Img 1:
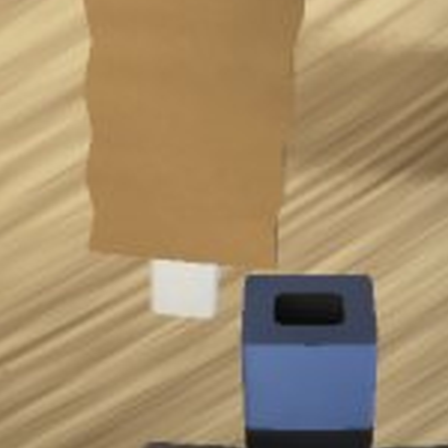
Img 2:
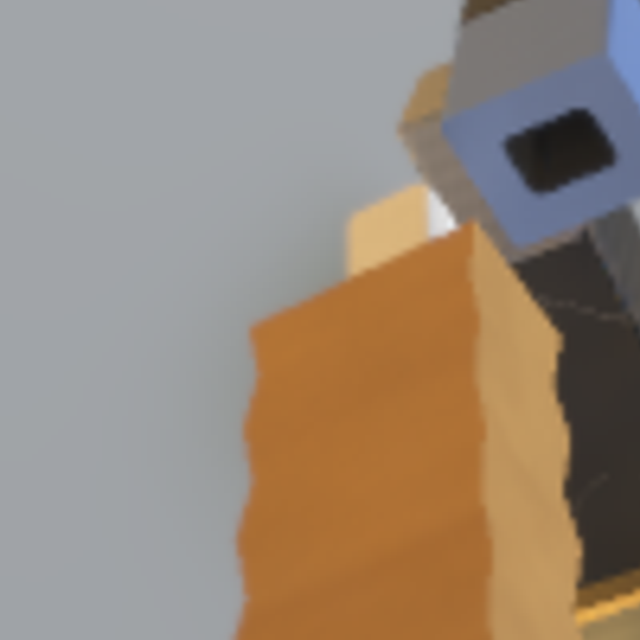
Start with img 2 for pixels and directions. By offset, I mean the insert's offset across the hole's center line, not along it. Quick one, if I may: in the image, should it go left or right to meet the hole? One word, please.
right
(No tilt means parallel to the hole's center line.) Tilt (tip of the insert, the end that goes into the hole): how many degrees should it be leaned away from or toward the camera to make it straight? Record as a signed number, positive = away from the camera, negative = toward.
2°
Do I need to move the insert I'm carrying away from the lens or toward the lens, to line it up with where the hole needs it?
I need to move it toward the lens.
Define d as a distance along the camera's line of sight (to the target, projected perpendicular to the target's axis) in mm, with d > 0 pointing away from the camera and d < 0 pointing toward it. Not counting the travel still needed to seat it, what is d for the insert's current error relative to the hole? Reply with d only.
6
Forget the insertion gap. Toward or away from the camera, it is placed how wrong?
Too far away from the camera
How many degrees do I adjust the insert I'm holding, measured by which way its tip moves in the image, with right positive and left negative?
8°
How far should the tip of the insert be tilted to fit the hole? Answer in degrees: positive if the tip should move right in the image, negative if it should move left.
+8°
